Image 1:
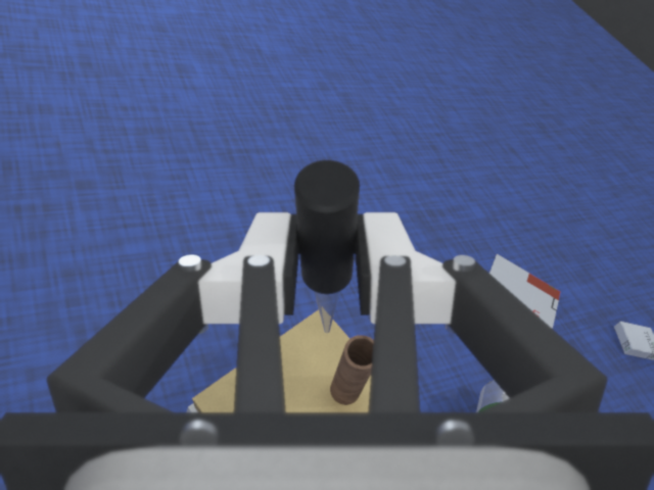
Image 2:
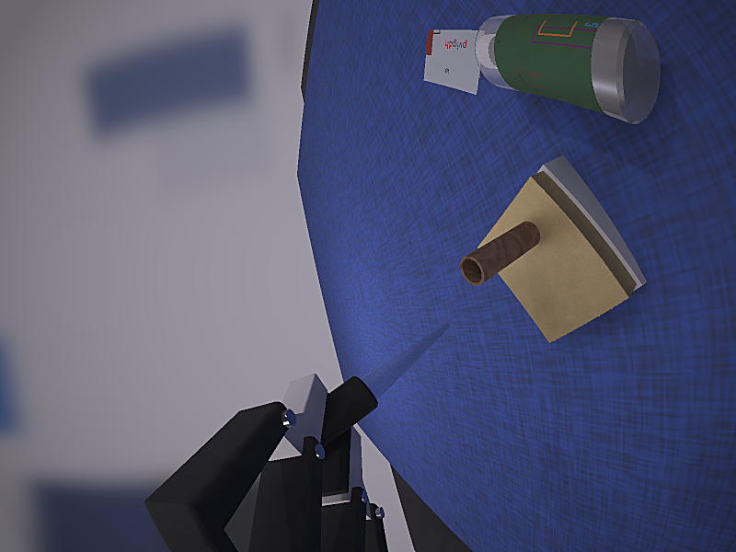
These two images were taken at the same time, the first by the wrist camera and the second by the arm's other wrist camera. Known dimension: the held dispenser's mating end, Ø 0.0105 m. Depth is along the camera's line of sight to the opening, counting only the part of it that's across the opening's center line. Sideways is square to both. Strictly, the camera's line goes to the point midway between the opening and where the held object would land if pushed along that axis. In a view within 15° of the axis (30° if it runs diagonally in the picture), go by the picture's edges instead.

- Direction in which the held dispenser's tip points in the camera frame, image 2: [0.78, -0.51, 0.36]
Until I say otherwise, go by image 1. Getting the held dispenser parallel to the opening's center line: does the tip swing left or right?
Left
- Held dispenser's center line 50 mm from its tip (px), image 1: [327, 264]
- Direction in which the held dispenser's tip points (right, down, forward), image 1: [0.00, 0.52, 0.86]
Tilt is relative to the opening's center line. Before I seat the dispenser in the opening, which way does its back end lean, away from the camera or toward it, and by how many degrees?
Toward the camera, by 3 degrees.
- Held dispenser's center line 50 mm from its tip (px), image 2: [356, 398]
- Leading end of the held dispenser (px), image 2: [448, 324]
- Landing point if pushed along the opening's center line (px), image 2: [478, 302]
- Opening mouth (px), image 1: [362, 351]
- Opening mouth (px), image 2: [471, 271]
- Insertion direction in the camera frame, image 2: [0.83, -0.42, 0.38]
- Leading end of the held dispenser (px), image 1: [327, 330]
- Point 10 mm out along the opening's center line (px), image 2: [456, 280]
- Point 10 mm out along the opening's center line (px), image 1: [366, 342]
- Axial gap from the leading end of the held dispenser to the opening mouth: 20 mm
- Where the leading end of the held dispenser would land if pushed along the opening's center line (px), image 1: [321, 350]
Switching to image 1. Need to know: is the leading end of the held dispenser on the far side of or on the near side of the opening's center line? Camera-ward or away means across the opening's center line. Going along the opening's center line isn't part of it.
Near side
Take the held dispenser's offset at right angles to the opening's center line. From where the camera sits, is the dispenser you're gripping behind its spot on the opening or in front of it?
In front
